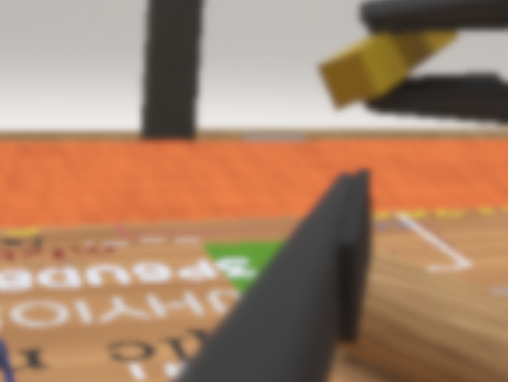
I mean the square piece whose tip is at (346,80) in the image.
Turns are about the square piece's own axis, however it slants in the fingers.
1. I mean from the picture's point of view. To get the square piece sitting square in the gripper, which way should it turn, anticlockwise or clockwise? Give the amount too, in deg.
26° clockwise
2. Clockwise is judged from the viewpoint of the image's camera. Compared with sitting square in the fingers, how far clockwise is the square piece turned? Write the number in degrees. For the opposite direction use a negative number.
-26
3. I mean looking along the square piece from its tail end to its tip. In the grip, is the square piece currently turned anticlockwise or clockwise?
clockwise
